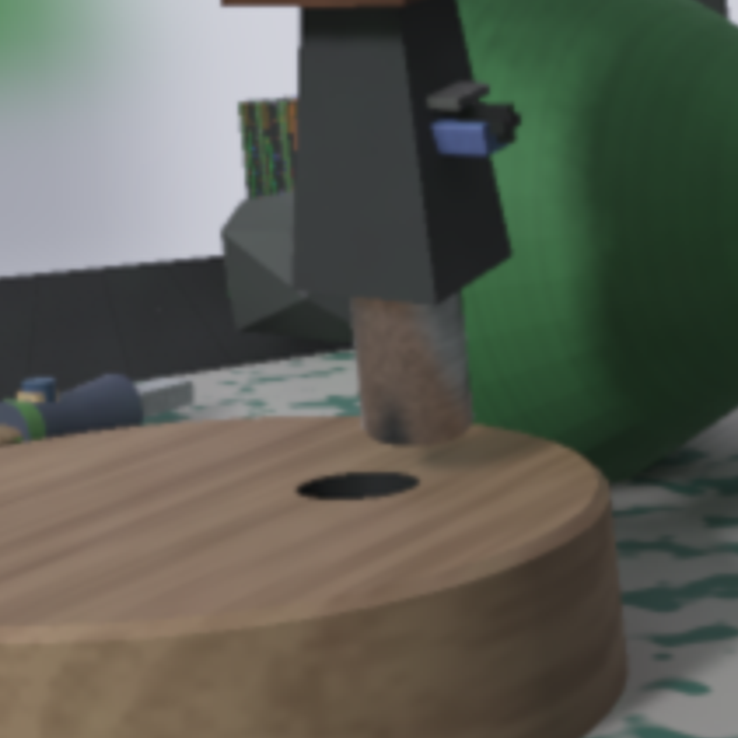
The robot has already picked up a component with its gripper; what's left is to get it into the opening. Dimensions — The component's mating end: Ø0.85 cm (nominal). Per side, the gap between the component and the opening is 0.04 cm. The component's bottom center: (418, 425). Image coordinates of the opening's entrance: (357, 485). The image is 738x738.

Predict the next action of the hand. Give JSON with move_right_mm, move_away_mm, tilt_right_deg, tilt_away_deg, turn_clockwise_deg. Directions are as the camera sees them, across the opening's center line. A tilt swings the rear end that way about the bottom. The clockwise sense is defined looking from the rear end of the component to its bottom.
{"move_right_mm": -5.0, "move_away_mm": -3.0, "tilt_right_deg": 0, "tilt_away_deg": 11, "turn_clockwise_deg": 0}

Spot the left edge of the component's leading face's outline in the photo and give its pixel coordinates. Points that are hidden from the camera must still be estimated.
(365, 429)

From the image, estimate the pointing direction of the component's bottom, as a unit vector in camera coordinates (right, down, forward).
[0.12, 0.98, 0.16]

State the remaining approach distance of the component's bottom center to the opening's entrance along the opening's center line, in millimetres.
3.5 mm

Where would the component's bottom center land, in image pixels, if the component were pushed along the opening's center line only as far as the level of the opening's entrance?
(422, 472)

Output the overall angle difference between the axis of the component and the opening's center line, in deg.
11.2
